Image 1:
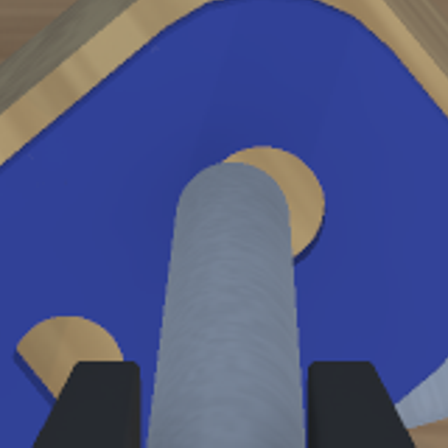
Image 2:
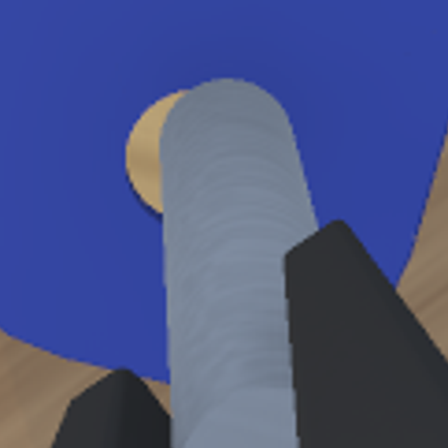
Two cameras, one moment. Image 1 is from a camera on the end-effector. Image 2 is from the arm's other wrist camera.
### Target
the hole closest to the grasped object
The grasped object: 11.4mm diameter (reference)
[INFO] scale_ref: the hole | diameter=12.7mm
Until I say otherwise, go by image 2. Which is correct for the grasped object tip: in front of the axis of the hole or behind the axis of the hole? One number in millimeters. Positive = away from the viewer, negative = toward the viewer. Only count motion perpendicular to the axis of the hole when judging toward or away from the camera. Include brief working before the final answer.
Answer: Image 2: tip at [226, 145], hole at [198, 161]
Image 1: tip at [232, 219], hole at [262, 210]
Let g be the gap along the axis, d the offset away from image 2's camera, and s the offset to the right in image 2
s ≈ 2.5 mm
In image 2 it looks -1.1 mm out along the axis: 0.35 g + 0.94 d - 0.02 s = -1.1
In image 1 it looks 0.7 mm out along the axis: 0.35 g - 0.8 d - 0.48 s = 0.7
Solving: g = 1.6 mm, d = -1.7 mm
=> -1.7
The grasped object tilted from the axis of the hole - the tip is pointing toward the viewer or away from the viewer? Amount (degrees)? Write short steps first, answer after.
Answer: Tip at [226, 145]
50 mm back along its center line: [269, 426]
If it were straight, that would be at [271, 441]
The difference has a component of 14.9 px toward the viewer
At about 16.19 px/mm, that's 14.9 / 16.19 = 0.9 mm
Its tail end leans asin(0.9 / 50) = 1° that way, so its tip points away from the viewer
=> Away, 1°
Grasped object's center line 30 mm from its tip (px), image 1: [228, 373]
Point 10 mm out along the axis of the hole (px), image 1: [264, 251]
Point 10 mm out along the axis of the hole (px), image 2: [203, 205]
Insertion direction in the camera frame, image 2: [-0.01, -0.13, 0.99]
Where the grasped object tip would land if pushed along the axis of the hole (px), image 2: [225, 138]
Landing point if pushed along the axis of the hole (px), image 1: [232, 213]
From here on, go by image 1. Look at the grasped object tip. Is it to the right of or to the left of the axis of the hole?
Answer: Left
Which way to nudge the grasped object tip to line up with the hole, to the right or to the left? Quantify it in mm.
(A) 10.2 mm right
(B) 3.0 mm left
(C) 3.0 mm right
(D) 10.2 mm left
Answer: C
